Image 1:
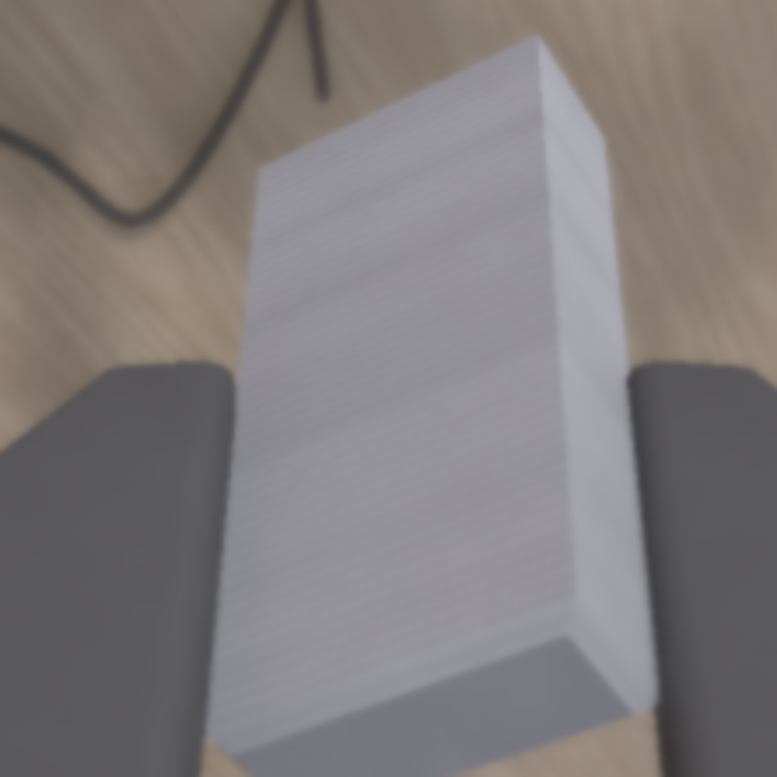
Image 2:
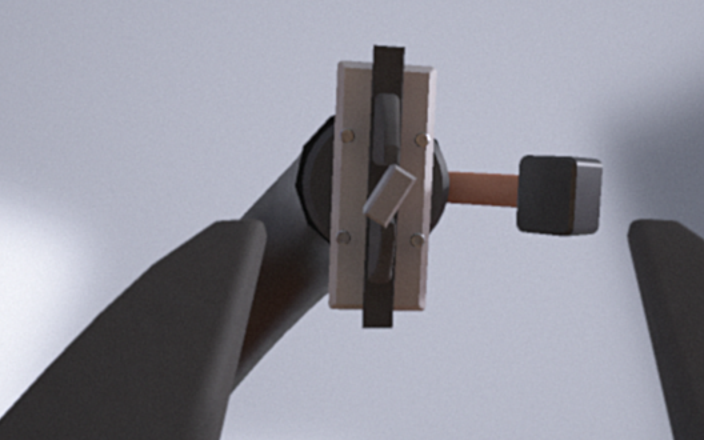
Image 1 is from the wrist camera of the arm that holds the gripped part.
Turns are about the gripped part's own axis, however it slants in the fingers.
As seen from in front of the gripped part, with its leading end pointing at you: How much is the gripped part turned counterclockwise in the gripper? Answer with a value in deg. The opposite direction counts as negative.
-30.1
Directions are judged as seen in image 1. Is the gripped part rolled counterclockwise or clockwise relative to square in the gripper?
counterclockwise
